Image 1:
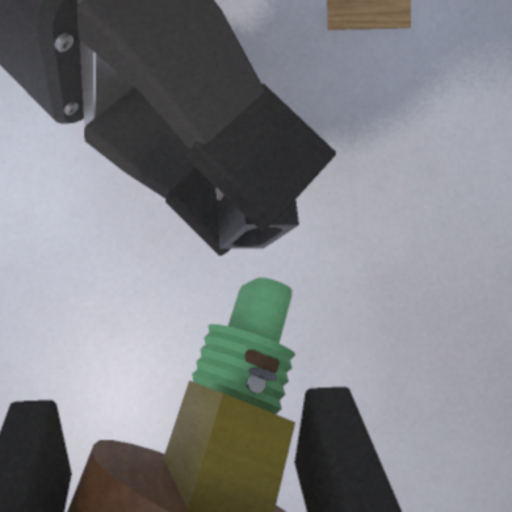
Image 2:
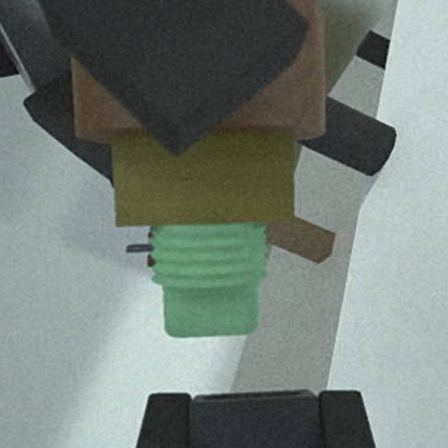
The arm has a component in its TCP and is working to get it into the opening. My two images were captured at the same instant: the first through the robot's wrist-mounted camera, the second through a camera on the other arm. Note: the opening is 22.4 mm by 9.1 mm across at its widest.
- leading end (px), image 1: (265, 288)
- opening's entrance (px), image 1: (255, 237)
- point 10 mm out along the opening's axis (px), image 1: (259, 274)
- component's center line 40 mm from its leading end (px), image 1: (212, 468)
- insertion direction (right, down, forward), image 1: [-0.04, -0.94, 0.34]
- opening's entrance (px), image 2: (252, 395)
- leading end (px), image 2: (212, 329)
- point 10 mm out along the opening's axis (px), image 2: (251, 349)
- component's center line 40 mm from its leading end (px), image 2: (206, 157)
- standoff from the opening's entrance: 15 mm
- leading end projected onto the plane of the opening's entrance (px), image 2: (213, 398)
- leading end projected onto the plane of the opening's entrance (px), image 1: (259, 229)

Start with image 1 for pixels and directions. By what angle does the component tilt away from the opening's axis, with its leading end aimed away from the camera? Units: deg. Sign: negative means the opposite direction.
8

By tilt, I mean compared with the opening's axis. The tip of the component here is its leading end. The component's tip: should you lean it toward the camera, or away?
toward

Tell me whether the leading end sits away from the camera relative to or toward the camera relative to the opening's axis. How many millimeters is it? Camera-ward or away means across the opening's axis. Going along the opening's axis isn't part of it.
toward, 9 mm

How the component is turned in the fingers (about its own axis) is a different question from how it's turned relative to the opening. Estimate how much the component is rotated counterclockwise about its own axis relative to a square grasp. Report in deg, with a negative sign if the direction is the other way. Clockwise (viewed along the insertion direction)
-9

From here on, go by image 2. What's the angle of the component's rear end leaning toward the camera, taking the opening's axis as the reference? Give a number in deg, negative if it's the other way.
22
